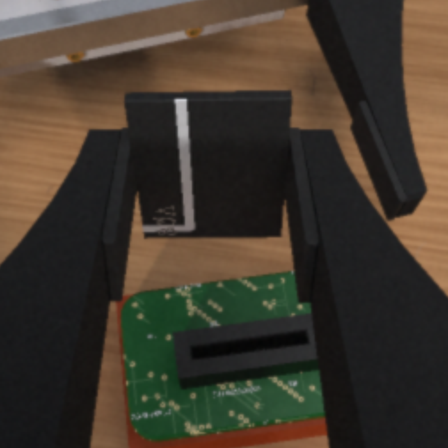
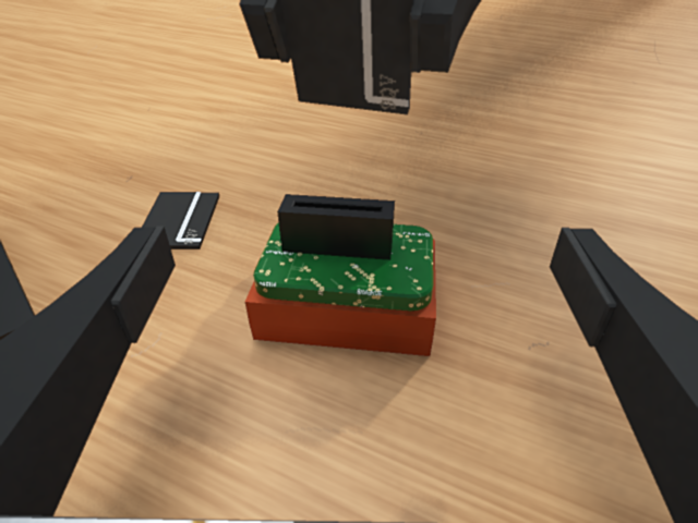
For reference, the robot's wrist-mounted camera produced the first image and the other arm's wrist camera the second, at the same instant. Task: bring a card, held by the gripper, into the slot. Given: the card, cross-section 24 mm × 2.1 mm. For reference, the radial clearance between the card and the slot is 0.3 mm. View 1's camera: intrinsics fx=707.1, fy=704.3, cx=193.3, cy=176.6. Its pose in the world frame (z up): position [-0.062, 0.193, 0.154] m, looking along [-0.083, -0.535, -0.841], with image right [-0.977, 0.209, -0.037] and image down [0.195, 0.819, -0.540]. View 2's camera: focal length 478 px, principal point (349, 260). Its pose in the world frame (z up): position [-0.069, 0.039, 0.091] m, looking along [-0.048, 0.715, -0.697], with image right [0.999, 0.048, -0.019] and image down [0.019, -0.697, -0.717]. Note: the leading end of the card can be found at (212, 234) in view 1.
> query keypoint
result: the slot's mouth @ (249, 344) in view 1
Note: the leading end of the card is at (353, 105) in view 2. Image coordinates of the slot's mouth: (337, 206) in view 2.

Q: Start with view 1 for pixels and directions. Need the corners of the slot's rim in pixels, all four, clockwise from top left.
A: (190, 346), (306, 330), (308, 342), (192, 359)

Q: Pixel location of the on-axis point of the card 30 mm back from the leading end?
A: (208, 105)

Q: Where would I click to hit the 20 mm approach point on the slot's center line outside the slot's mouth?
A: (255, 319)

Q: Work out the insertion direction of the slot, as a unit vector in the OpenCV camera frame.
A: [0.02, 0.44, 0.90]

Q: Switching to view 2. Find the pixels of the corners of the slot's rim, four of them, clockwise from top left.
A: (294, 200), (381, 206), (380, 211), (292, 205)

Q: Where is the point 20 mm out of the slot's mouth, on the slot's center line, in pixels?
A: (335, 137)

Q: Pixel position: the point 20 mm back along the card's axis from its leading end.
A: (347, 11)

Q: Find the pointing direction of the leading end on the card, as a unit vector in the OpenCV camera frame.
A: [0.06, 0.58, 0.81]

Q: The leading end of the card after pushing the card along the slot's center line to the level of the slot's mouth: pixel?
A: (353, 233)

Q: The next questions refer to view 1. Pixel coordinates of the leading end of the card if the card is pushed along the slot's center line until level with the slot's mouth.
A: (212, 290)

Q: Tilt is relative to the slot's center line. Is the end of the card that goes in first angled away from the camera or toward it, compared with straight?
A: toward

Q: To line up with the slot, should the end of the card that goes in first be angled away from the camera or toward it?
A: away

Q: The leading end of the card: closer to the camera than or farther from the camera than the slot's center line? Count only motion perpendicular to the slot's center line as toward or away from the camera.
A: Farther

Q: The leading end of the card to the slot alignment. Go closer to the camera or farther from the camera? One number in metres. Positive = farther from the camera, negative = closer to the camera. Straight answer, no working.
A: -0.0110

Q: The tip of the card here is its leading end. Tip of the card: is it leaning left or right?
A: Right.

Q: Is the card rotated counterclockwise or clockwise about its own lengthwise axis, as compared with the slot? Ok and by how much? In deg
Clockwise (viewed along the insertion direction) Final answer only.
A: Clockwise, 8°

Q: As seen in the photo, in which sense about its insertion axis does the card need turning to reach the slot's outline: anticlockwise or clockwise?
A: anticlockwise

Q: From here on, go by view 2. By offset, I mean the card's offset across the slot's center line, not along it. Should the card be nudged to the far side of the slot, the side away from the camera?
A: Yes
